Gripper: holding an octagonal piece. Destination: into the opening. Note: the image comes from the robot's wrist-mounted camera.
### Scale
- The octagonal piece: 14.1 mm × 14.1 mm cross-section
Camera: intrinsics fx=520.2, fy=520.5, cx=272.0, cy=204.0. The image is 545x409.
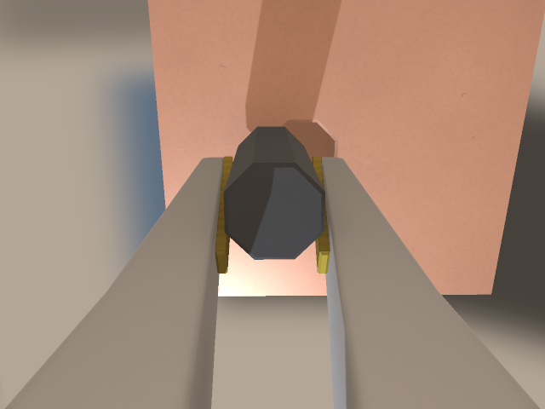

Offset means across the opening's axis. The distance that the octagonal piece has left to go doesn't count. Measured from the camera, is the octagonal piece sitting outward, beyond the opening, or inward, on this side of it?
Inward
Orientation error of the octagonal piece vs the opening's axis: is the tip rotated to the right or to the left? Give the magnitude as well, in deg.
1.1° left
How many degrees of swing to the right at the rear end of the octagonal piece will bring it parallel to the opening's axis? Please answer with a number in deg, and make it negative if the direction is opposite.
-1.1
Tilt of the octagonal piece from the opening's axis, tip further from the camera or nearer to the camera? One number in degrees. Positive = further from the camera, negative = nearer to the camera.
7.1
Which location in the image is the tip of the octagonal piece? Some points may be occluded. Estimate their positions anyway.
(271, 159)
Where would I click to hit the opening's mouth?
(302, 155)
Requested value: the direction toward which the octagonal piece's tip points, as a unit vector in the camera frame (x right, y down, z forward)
[-0.01, -0.27, 0.96]
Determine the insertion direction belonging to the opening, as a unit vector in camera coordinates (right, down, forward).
[-0.01, -0.38, 0.92]
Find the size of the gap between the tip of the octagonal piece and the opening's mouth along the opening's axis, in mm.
5.2
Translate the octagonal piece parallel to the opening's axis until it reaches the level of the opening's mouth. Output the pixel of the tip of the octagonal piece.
(270, 151)
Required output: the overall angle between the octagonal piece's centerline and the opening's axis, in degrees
7.2
